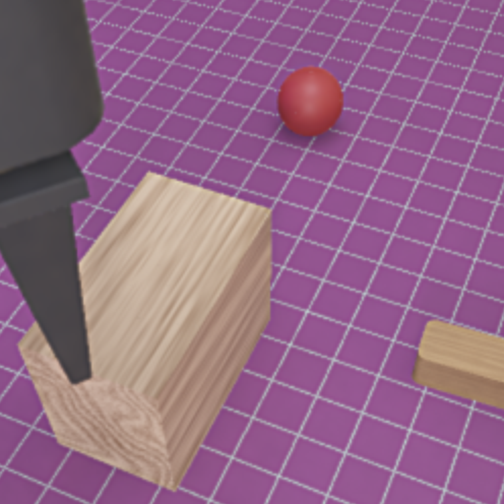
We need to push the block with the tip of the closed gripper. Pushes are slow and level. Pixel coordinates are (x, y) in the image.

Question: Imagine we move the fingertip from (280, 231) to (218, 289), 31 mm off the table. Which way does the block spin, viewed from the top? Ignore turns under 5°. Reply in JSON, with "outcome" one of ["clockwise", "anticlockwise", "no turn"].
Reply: {"outcome": "no turn"}
